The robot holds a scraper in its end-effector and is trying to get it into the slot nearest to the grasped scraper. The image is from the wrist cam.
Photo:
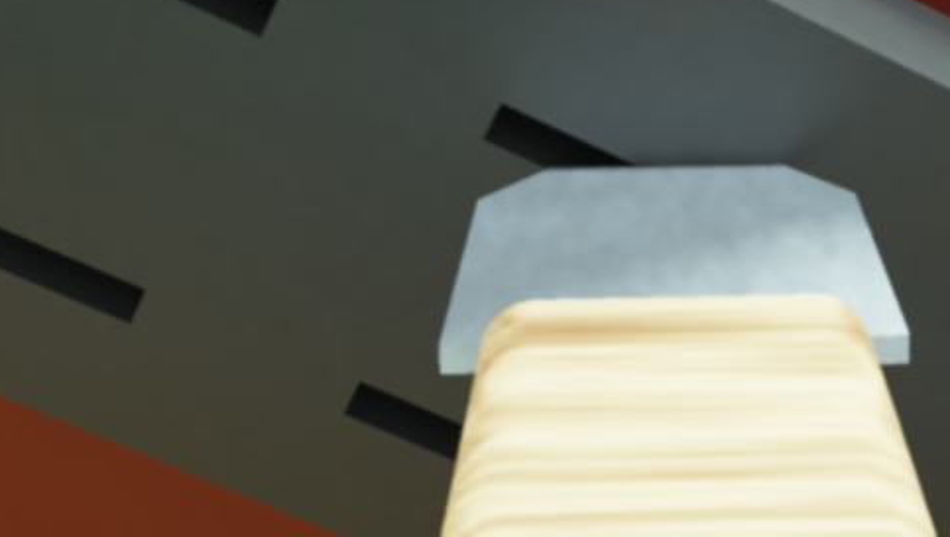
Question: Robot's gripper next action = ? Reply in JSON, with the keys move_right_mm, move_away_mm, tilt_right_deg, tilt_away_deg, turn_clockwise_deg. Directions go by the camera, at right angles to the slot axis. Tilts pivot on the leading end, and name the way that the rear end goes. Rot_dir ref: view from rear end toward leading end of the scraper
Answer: {"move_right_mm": -0.3, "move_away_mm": 2.3, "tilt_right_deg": -1, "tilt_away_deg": 5, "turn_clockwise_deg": 27}
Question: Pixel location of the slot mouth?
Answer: x=660, y=198
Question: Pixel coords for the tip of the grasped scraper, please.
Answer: x=665, y=172
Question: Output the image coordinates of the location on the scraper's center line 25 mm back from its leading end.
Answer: x=673, y=304
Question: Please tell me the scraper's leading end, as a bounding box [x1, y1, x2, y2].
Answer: [549, 164, 780, 179]
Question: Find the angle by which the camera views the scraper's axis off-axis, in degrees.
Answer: 18
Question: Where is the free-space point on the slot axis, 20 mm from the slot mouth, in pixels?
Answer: x=657, y=329
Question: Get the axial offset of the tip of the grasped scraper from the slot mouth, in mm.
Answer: 0
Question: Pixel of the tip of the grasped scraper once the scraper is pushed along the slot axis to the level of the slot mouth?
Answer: x=665, y=169
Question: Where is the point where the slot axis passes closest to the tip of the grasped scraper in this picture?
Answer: x=660, y=201
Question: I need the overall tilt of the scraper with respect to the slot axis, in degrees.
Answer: 5
